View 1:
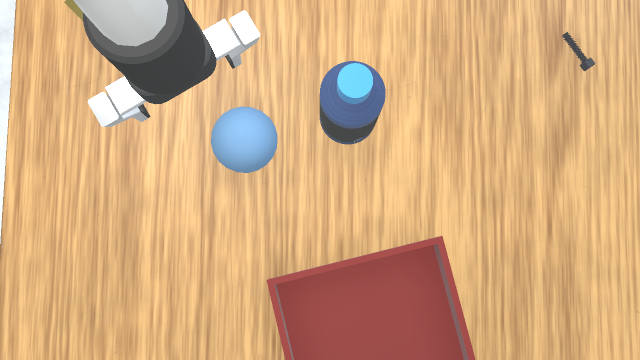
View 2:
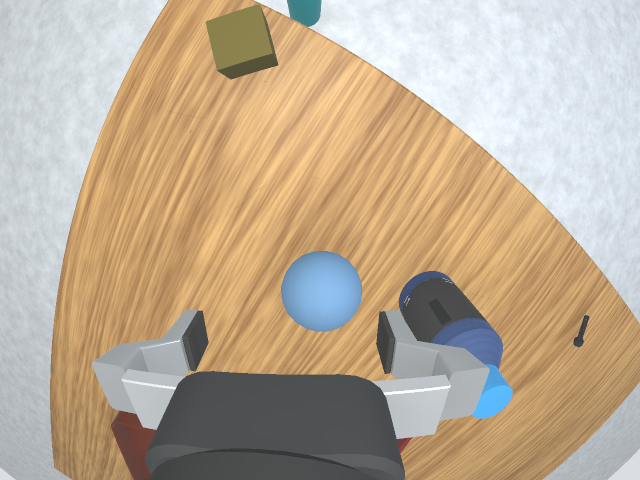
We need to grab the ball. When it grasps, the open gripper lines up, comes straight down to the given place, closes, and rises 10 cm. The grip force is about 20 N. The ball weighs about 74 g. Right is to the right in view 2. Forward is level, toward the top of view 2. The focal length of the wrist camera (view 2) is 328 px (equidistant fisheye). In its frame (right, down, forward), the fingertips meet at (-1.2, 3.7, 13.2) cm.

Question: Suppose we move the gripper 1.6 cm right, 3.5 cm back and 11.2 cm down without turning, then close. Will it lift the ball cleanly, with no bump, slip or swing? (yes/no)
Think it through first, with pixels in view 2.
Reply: Open fingertips: (275, 286) and (369, 286)
Their height above the table: 2.9 cm
Way in: clear.
The fingers overlap it by 3.3 cm from their tips.
Width at the pads: 6.1 cm
Once gripped, the pads press on it head-on.
Weight: about 74 g
Center of mass: (321, 291), 0.3 cm horizontally from the middle of where it's gripped
The pads can hold that.
Answer: yes
